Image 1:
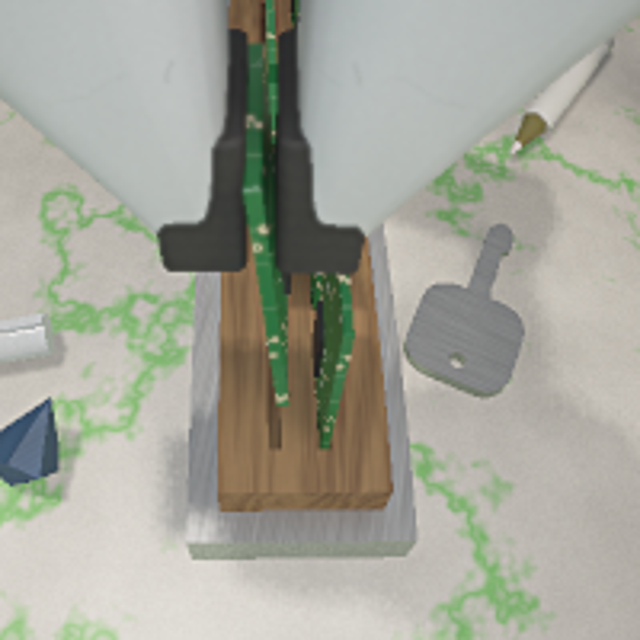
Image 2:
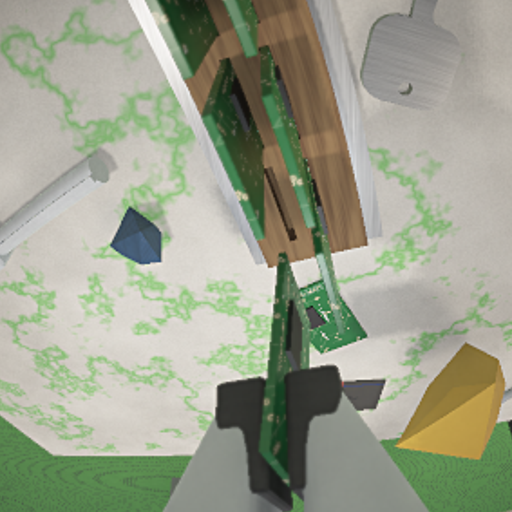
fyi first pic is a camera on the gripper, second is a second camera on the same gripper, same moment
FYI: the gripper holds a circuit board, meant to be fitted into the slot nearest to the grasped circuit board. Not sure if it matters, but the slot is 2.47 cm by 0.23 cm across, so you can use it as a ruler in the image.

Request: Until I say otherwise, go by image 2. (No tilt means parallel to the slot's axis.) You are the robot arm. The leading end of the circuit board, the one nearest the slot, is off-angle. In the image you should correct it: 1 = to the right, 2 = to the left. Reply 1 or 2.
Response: 2
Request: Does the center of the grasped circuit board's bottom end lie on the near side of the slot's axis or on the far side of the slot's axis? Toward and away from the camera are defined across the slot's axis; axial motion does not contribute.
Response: far side
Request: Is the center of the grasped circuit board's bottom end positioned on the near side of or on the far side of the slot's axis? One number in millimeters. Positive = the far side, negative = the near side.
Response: 5.3
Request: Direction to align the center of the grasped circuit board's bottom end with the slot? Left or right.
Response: left
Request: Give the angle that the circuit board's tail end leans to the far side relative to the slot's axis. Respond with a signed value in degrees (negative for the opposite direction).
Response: 1.0
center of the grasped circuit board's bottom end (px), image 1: (282, 334)
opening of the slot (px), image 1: (273, 388)
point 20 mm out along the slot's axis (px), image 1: (276, 329)
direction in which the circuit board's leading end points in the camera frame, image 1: [0.10, 0.36, 0.93]
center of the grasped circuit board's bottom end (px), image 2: (295, 290)
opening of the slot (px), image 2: (281, 206)
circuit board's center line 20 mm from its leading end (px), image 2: (292, 364)
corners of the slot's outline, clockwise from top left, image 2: (262, 169), (271, 166), (297, 239), (290, 241)
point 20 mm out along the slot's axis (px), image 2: (285, 253)
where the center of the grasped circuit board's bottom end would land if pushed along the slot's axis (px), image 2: (289, 221)
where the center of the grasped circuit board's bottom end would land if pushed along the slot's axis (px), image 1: (277, 415)
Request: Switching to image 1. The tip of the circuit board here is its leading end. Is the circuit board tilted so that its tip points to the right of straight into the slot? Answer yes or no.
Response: yes
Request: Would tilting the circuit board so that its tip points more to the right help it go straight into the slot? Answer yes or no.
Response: no
